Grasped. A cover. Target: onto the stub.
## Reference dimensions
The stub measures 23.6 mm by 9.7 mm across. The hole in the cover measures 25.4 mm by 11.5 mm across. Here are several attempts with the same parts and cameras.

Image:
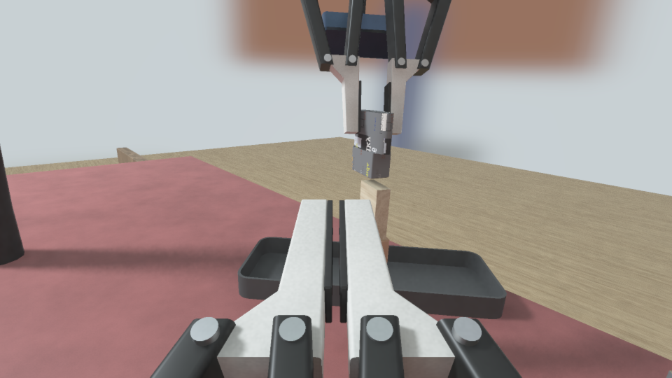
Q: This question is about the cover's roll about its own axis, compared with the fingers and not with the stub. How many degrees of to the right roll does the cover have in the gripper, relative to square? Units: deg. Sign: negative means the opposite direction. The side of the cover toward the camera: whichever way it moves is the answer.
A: 19.2
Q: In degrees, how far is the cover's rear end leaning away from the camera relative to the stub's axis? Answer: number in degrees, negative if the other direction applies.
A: 0.0
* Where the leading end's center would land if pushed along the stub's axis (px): (368, 181)
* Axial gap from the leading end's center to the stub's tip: 6 mm

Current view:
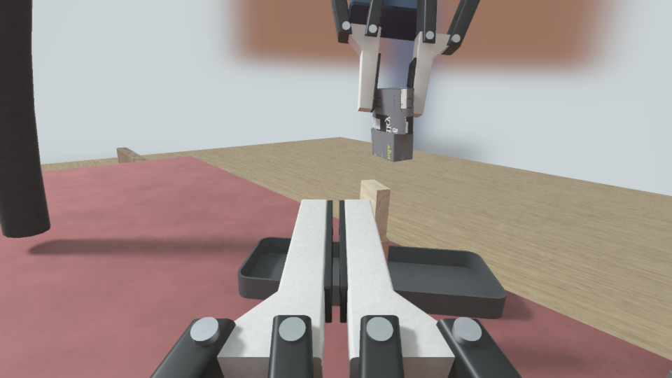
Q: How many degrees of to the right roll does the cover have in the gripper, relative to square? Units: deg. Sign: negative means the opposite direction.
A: 23.2
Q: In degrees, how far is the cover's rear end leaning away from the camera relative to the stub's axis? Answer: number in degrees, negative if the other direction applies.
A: -2.6
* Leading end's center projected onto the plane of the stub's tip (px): (388, 187)
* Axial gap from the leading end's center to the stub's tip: 20 mm

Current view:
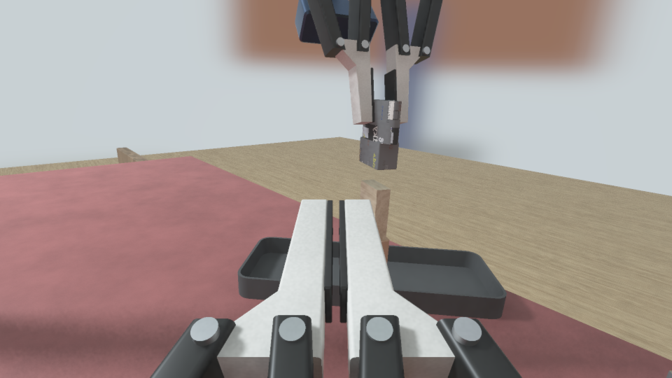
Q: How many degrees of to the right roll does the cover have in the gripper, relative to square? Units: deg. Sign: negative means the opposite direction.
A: 0.0
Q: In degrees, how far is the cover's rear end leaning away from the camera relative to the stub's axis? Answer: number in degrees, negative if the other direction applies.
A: 0.0
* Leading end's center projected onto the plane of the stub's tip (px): (375, 184)
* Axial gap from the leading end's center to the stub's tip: 13 mm
